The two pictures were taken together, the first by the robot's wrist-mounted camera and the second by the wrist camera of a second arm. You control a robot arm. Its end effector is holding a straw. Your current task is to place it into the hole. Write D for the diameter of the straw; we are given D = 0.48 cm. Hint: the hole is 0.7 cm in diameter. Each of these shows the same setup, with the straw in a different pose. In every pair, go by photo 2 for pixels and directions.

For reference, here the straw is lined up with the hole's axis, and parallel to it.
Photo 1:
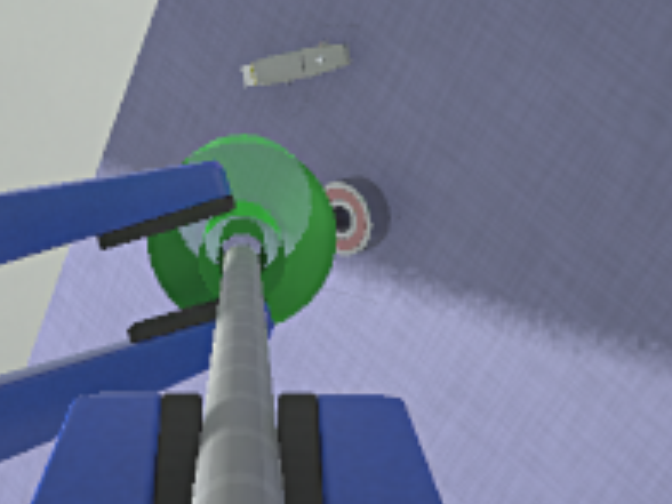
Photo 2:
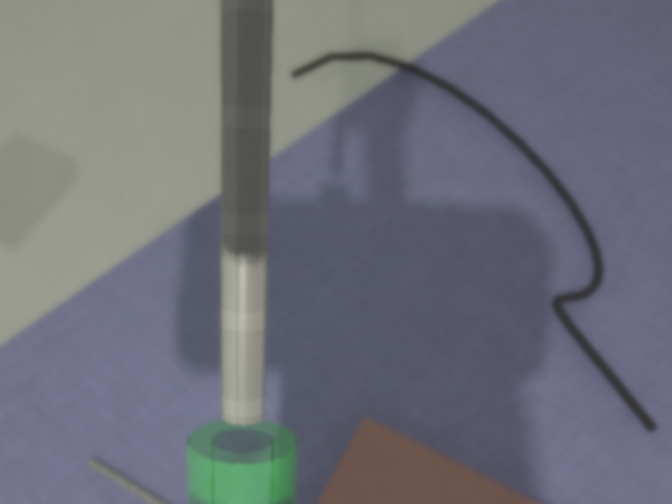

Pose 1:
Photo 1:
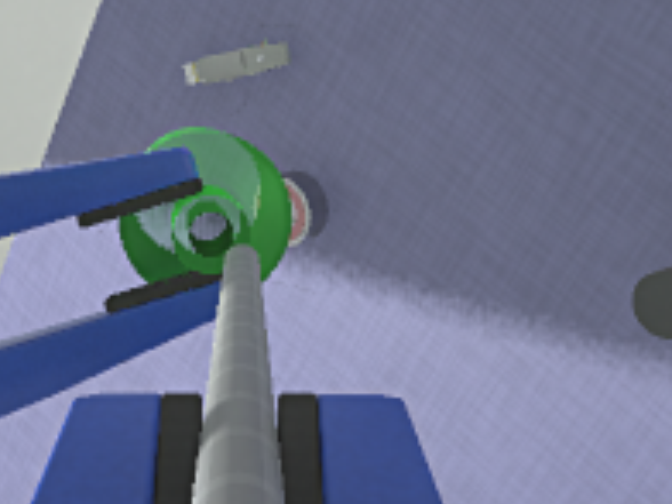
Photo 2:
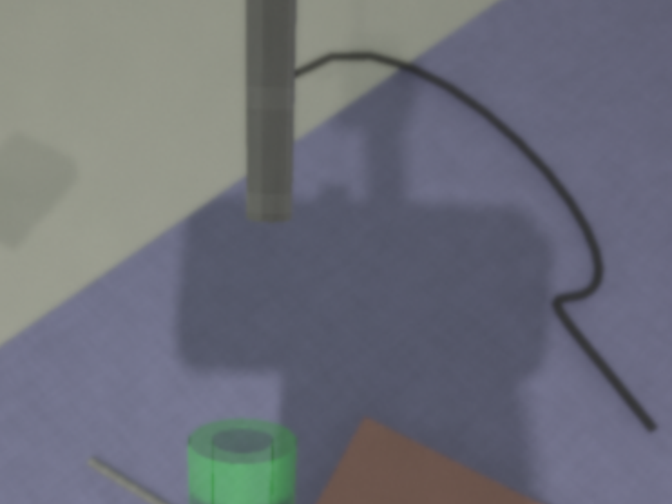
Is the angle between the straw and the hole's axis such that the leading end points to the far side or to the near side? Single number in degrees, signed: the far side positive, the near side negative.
2.9

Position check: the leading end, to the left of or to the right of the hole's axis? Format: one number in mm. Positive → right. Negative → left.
2.5

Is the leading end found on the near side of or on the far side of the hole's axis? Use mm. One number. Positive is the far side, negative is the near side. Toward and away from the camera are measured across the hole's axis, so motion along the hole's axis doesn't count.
2.9

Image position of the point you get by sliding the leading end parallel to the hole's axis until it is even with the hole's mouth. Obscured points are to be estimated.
[264, 429]

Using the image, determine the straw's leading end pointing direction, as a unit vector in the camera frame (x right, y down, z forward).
[-0.03, 0.90, 0.43]

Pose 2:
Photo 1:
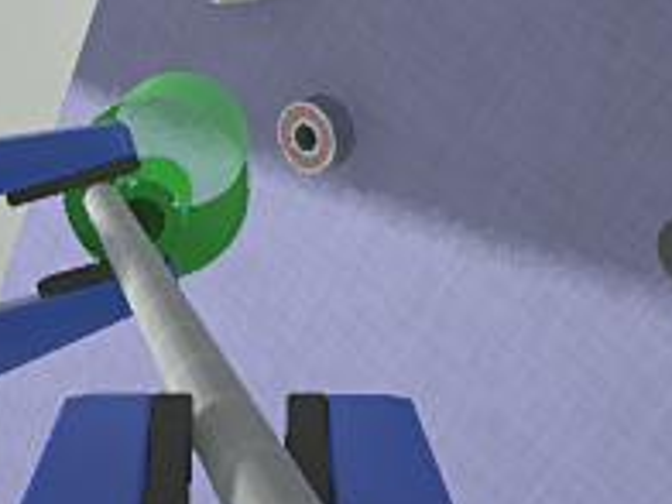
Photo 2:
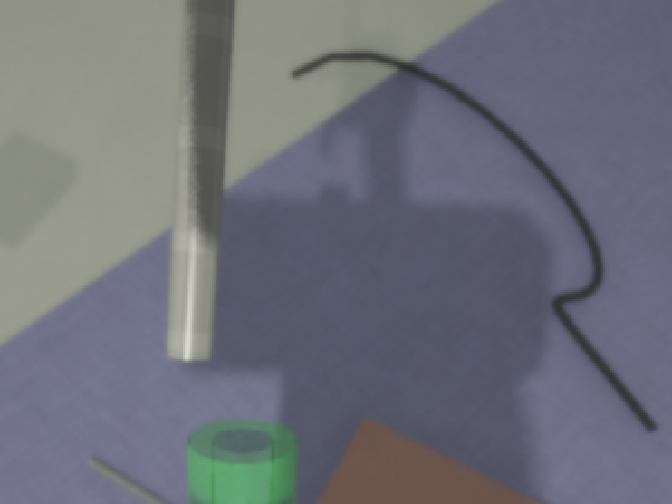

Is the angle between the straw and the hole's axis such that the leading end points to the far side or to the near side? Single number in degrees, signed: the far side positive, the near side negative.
-9.8

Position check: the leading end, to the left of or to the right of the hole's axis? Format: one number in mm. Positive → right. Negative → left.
-5.7

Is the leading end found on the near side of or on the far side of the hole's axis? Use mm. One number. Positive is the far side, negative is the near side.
-2.4

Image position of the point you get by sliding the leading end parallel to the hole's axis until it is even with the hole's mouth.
[191, 449]

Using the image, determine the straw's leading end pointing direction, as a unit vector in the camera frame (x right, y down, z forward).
[-0.09, 0.97, 0.21]

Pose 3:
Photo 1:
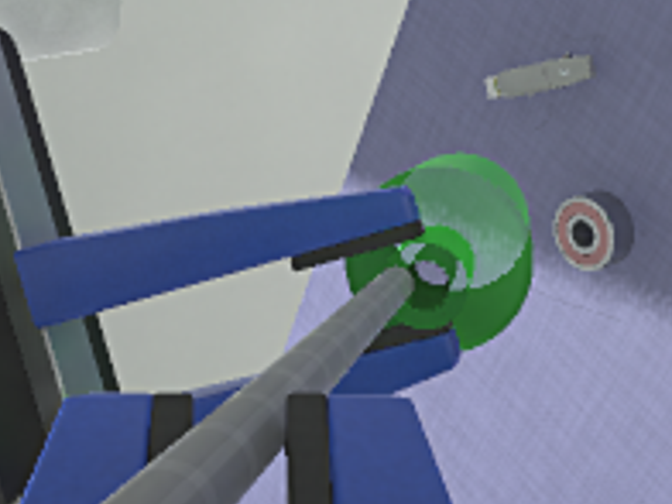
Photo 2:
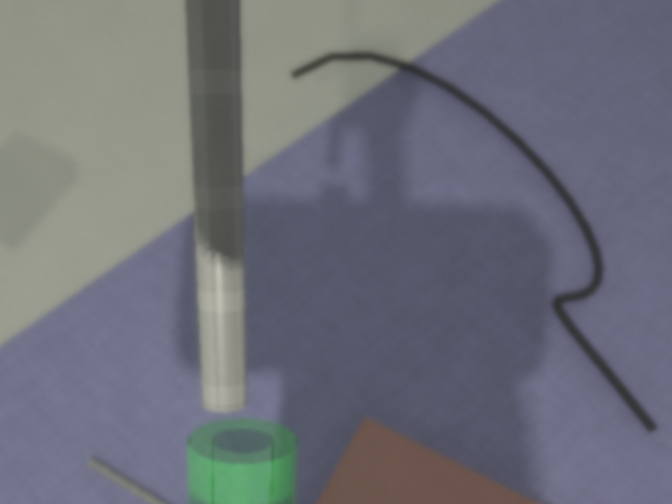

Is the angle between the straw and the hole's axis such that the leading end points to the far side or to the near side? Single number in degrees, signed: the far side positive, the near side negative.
-0.1

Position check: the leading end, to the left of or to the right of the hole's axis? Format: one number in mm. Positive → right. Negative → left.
-1.9

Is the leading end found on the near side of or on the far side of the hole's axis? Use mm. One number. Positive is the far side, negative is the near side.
-3.0

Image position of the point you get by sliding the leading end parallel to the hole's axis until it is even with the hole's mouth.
[225, 451]

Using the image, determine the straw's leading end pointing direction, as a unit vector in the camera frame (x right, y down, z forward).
[-0.01, 0.92, 0.38]

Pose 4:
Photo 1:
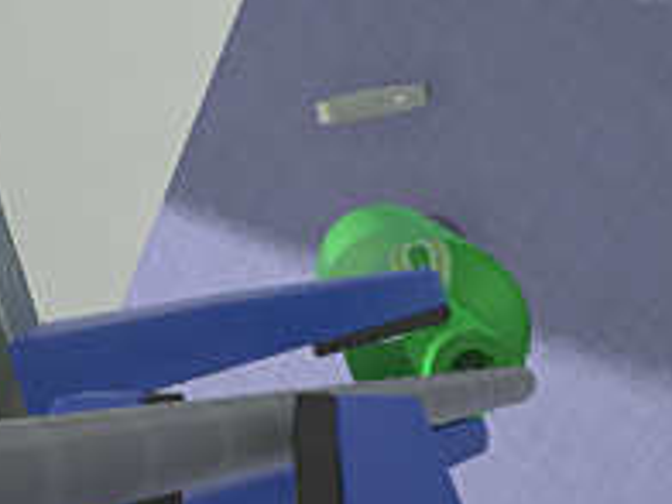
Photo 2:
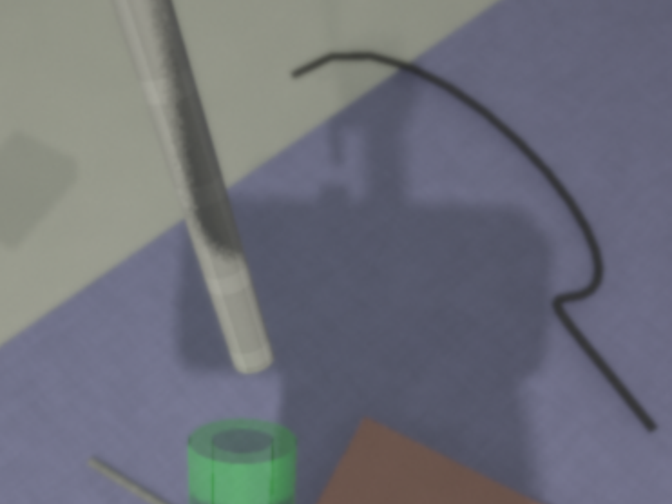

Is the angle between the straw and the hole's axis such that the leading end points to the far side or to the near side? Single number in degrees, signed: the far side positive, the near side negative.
18.3

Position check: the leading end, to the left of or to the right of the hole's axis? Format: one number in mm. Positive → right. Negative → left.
1.2

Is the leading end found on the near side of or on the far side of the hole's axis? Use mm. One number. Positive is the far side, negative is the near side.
4.6

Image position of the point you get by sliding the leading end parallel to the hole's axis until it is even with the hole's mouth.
[253, 423]

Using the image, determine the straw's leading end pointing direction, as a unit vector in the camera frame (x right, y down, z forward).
[0.20, 0.74, 0.65]
